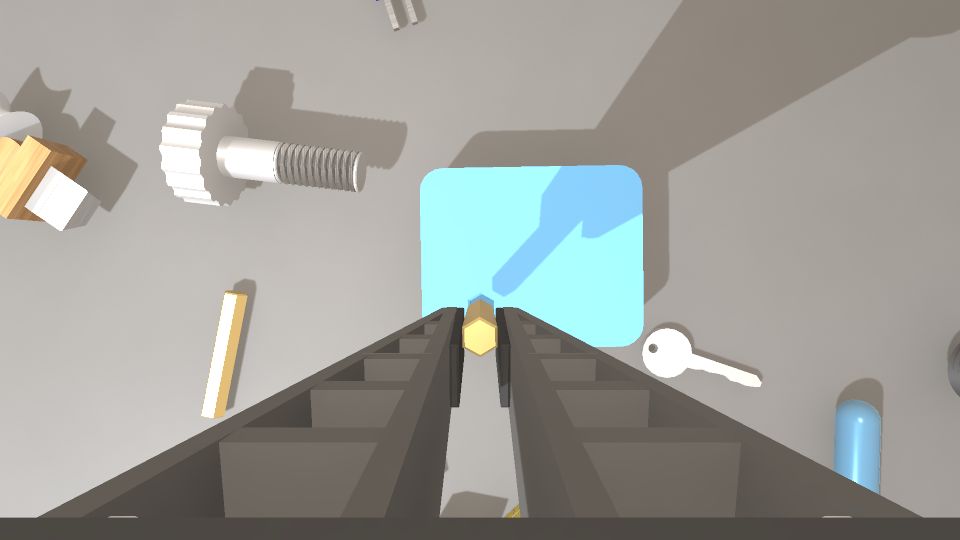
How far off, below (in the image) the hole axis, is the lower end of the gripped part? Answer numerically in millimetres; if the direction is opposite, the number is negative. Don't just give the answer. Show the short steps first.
Tip at (480, 312), hole at (482, 307)
Gap along the axis ≈ 12.9 mm
Pushed straight in, it lands at (480, 308)
Its miss has a component of 1.1 px down in the image
Scale that way ≈ 2.7 px/mm
Offset = 1.1 / 2.7 = 0.4 mm
=> +0.4
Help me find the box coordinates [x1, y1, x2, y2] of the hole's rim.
[470, 294, 494, 320]
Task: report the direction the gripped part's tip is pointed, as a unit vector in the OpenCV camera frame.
[0.00, -0.02, 1.00]
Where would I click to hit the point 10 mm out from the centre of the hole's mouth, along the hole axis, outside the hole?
(482, 310)
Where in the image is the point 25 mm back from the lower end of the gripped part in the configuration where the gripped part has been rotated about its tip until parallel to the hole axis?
(480, 322)
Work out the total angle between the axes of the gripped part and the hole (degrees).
0
